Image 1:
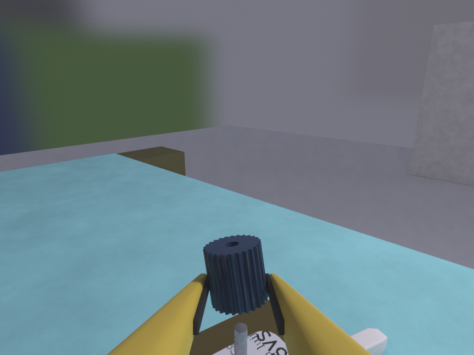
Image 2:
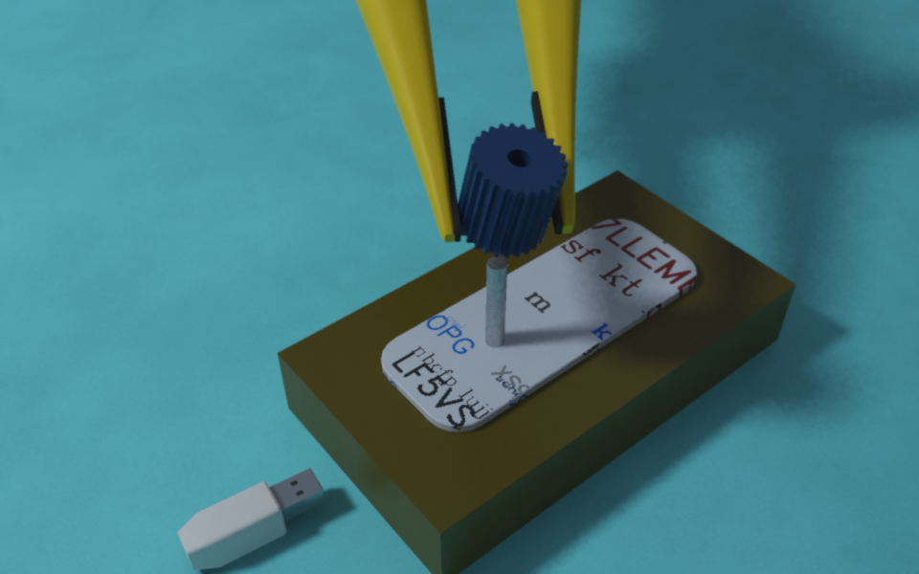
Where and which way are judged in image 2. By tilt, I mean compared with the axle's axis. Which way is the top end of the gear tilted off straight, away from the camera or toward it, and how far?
Toward the camera, 10 degrees

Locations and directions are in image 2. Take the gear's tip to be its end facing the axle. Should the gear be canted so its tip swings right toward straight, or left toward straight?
Right

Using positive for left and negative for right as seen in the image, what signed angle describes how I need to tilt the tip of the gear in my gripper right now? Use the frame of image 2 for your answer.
-10°
